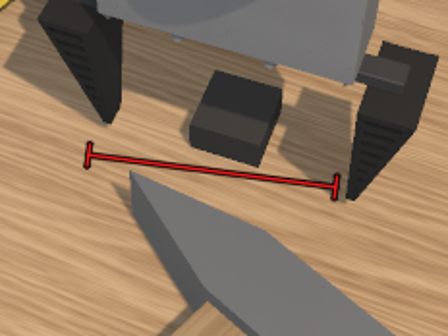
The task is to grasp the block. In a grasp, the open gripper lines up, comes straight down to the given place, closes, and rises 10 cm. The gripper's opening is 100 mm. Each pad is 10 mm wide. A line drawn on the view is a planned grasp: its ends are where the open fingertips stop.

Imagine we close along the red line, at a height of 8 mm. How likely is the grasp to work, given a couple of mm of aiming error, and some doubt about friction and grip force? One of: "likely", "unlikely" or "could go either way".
unlikely
